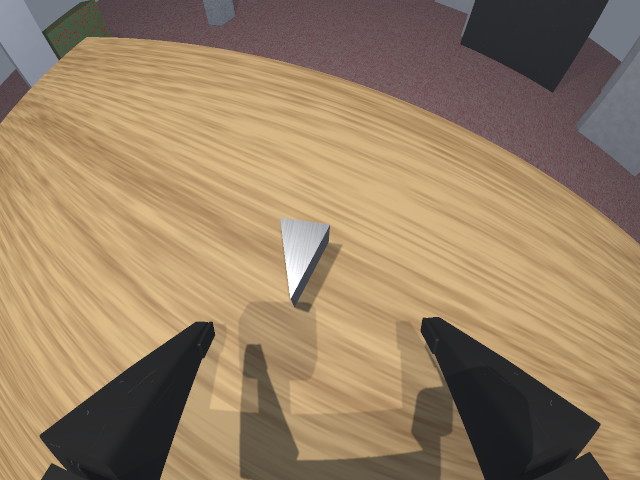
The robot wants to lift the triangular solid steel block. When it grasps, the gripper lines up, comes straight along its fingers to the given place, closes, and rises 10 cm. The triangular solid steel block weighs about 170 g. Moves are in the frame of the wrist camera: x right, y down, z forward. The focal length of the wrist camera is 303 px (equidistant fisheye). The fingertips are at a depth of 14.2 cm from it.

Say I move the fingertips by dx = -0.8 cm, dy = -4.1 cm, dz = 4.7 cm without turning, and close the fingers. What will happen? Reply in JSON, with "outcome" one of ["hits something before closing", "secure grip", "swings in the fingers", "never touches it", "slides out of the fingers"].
{"outcome": "secure grip"}
